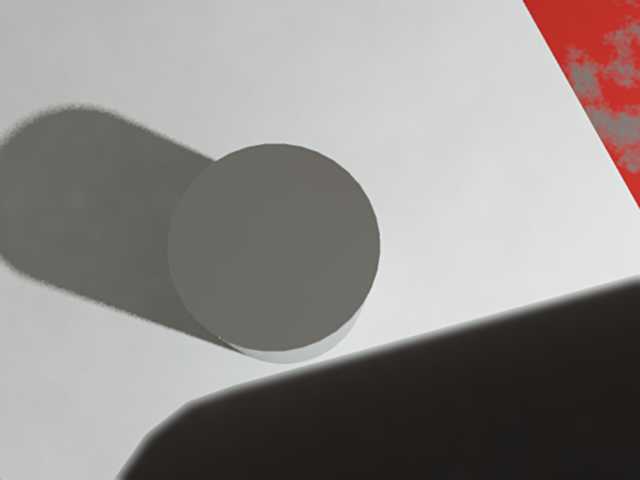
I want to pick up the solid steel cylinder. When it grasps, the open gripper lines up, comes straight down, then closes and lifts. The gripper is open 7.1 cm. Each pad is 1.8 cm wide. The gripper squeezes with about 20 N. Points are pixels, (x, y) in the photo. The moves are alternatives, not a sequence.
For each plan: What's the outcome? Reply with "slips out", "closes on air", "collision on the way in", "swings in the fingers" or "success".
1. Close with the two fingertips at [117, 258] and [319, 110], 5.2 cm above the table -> slips out
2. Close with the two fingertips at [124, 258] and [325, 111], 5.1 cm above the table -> slips out
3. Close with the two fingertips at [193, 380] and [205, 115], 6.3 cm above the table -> closes on air
